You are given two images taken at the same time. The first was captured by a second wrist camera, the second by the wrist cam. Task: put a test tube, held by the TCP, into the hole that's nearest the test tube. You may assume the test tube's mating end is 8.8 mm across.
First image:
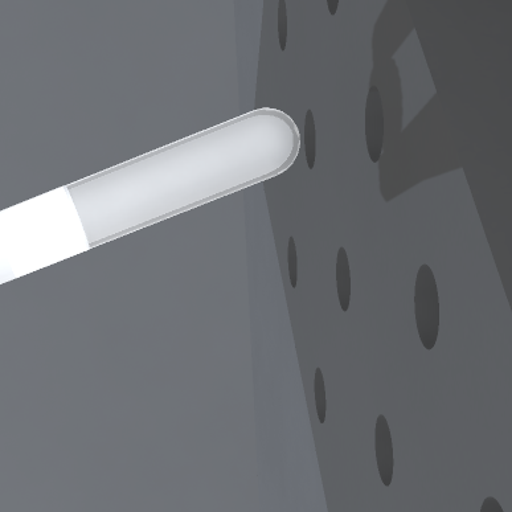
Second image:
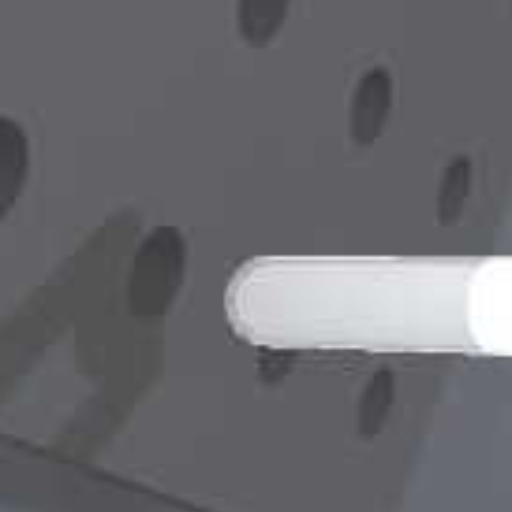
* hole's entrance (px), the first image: (373, 124)
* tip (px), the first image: (296, 130)
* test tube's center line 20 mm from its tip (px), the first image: (149, 188)
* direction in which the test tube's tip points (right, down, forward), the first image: [0.93, -0.36, -0.08]
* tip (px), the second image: (237, 300)
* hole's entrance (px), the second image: (157, 272)
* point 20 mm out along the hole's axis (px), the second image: (331, 322)
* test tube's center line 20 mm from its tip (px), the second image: (405, 304)
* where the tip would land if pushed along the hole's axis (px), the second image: (153, 275)
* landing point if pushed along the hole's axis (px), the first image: (375, 123)

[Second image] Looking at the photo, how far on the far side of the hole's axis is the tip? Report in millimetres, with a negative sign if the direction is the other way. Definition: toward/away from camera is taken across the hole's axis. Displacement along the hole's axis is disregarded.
-0.5

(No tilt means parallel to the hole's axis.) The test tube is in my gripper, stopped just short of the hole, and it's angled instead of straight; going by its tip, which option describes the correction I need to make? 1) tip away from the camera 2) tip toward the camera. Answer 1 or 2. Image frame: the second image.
2

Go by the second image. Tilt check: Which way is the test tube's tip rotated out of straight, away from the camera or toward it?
The tip is rotated 12° away from the camera.

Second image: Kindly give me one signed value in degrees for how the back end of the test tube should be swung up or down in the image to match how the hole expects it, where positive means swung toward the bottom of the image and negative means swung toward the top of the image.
+12°

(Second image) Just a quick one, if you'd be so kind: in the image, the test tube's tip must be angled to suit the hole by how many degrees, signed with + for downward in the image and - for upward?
-12°
